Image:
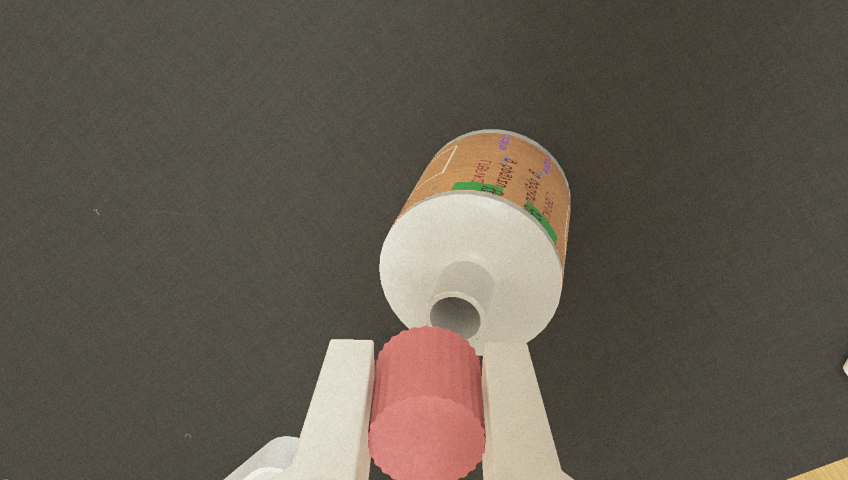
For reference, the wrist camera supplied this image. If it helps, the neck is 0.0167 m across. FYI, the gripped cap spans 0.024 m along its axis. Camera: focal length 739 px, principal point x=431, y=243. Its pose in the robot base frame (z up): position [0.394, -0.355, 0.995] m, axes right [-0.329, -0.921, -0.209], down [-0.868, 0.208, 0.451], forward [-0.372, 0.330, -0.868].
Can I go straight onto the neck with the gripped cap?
No. Swing the gripped cap's rear end 11° left and 3° farther from the camera, pivoting on its leading end. Move the gripped cap 2 mm right and 2 mm farther from the camera. Then slide it straight on.

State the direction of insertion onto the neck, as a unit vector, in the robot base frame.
[0.00, 0.00, -1.00]

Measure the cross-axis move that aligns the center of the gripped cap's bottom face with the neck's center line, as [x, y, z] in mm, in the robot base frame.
[-2.9, -0.7, 0.0]

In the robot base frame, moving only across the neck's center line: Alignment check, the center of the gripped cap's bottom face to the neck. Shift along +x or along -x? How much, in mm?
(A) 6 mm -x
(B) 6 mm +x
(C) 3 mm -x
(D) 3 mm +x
C

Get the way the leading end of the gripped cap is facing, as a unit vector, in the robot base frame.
[0.07, 0.19, -0.98]

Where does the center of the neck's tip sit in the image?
x=455, y=319

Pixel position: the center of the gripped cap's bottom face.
x=428, y=369

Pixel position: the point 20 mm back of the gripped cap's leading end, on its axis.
x=426, y=428

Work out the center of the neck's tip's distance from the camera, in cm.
19.6 cm

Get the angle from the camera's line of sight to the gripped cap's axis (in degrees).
37°

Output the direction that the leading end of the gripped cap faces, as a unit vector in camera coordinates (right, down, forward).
[0.01, -0.46, 0.89]

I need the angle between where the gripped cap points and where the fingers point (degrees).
0°

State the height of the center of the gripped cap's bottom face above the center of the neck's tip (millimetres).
26 mm

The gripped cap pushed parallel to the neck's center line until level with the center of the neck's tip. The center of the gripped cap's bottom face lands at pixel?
x=448, y=310

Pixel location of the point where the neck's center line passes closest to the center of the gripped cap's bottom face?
x=435, y=378
